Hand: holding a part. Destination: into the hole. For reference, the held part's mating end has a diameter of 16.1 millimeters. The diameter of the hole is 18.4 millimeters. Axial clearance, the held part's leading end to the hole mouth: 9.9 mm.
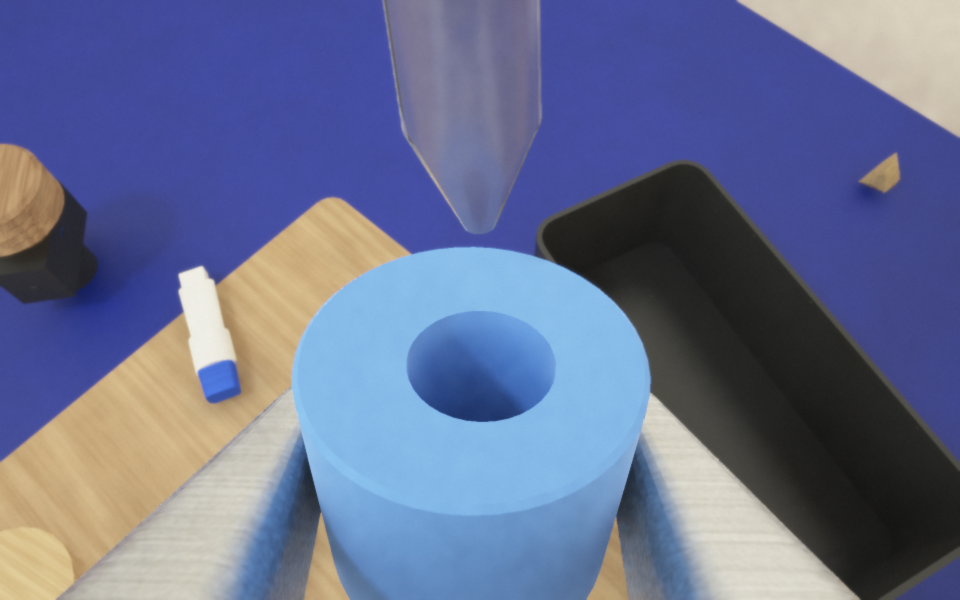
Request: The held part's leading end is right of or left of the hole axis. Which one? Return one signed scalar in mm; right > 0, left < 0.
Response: -0.7
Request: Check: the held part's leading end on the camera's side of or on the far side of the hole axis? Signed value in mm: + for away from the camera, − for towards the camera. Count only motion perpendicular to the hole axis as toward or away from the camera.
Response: +14.8
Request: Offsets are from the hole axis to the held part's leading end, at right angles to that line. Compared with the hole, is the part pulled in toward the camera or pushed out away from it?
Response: Pushed out
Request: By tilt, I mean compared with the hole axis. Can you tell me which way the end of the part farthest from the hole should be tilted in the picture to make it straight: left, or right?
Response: Right
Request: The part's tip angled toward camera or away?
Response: toward
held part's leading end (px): [479, 225]
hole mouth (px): [481, 362]
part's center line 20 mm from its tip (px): [467, 74]
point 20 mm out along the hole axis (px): [485, 230]
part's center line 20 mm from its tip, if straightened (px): [483, 77]
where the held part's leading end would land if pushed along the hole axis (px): [478, 283]
